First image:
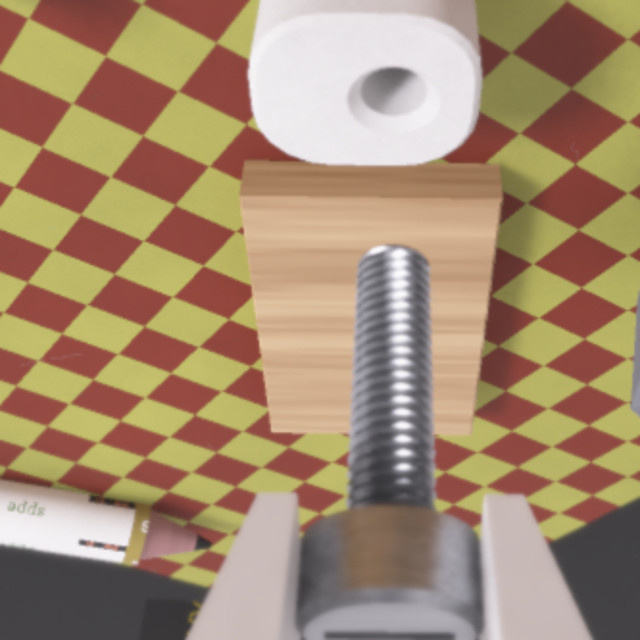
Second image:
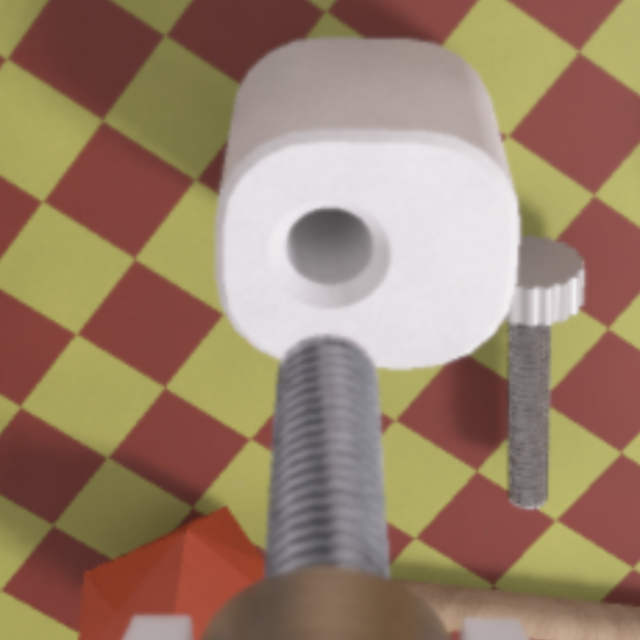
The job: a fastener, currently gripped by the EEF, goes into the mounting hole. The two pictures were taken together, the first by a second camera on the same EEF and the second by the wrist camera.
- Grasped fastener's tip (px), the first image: [393, 265]
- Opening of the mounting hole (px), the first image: [393, 100]
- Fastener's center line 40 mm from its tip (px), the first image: [390, 580]
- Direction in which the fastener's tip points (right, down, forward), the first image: [0.01, -0.66, 0.75]
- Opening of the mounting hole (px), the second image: [329, 255]
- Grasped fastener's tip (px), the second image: [327, 375]
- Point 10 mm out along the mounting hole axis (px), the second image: [329, 301]
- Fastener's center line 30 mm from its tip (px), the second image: [326, 605]
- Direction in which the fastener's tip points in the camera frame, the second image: [0.00, -0.34, 0.94]
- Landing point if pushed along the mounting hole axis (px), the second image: [328, 230]
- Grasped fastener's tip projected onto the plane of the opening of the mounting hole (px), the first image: [394, 115]
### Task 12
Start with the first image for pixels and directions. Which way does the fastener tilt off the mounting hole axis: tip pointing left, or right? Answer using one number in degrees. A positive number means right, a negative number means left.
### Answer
0
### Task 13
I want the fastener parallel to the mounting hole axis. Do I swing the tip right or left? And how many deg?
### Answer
0°
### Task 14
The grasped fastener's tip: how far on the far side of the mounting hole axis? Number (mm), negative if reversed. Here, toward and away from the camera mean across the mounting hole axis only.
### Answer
3.2
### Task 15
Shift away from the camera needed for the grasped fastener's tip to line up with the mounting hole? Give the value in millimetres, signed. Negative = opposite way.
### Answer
-3.2
